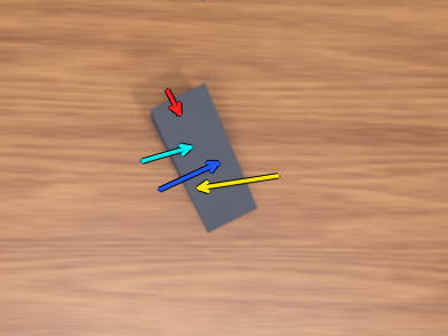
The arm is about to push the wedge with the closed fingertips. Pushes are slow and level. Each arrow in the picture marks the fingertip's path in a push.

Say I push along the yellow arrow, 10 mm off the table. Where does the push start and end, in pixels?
From (277, 175) to (198, 188)

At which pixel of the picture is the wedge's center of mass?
(196, 145)

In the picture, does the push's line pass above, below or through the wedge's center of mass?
Below it

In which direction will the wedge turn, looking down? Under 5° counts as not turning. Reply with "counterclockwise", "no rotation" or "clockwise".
clockwise
